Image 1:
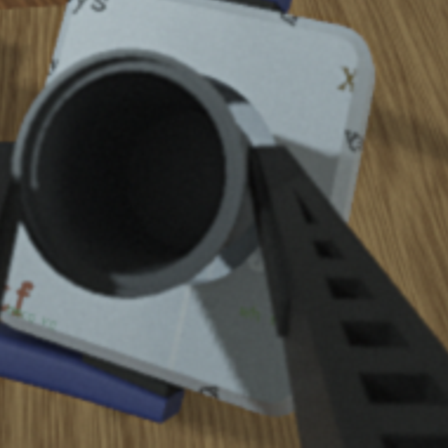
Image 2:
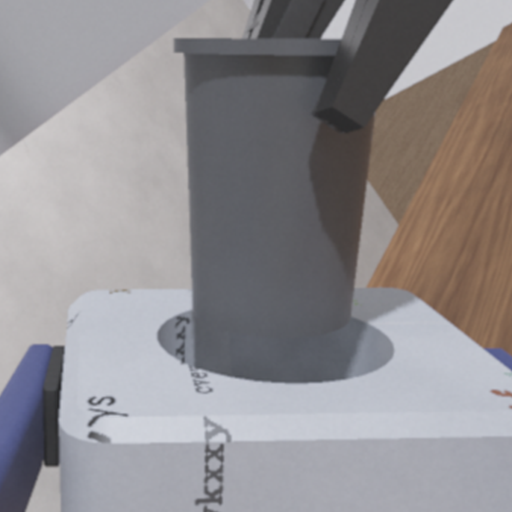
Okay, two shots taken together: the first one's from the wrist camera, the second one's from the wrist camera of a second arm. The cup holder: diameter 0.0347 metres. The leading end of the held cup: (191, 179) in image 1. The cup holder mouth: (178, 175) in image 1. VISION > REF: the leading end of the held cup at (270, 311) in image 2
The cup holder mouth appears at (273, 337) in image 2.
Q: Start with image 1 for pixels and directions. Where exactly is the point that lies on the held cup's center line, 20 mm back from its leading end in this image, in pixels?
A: (162, 175)
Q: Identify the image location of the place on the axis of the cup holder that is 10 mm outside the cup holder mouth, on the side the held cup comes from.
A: (164, 172)
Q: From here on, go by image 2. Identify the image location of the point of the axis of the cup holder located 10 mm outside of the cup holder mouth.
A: (275, 272)
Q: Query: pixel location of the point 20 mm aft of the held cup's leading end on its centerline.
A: (275, 180)
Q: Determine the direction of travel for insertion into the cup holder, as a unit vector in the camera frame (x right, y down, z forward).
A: [-0.01, 0.98, 0.21]
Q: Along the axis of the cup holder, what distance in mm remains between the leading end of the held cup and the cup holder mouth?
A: 3.1 mm
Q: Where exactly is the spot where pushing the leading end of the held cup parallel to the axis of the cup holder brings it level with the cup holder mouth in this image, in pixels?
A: (269, 330)
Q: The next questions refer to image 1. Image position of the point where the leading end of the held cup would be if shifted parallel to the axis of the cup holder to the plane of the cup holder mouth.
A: (195, 180)
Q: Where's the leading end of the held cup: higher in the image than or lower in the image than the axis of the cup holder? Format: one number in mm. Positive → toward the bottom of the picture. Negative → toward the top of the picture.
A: 0.9
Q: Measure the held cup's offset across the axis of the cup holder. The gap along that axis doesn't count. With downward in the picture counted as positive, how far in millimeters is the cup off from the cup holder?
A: +0.9 mm
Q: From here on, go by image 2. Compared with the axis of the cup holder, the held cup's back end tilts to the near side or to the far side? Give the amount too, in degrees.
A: 0.0°
